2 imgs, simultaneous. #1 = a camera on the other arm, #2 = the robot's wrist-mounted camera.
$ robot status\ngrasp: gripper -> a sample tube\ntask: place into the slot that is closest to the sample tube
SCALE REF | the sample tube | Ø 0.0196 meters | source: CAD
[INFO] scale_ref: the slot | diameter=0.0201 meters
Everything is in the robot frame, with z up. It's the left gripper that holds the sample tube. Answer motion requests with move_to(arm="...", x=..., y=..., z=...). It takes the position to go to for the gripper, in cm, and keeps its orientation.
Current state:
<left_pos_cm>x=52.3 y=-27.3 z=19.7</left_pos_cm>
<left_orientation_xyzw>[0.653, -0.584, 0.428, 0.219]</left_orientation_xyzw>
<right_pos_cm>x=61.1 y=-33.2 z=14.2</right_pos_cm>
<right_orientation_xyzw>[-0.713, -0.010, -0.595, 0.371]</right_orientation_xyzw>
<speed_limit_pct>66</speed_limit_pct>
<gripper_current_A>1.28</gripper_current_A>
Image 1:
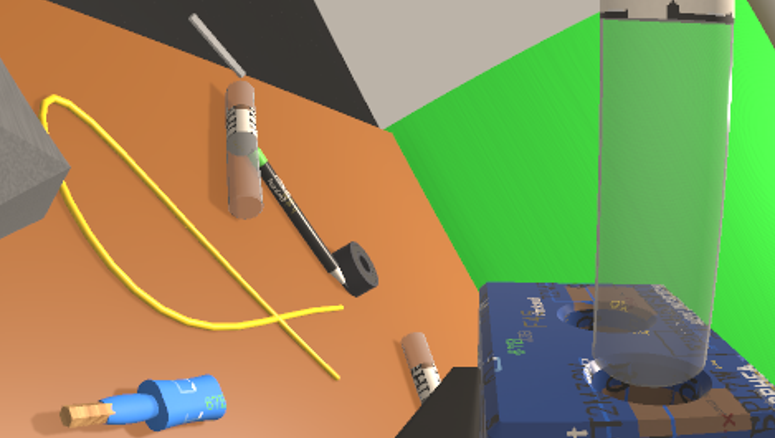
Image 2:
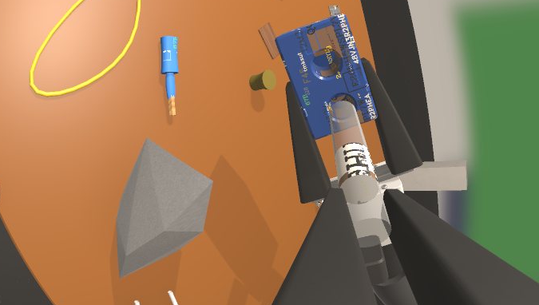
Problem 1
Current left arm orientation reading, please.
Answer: [0.653, -0.584, 0.428, 0.219]
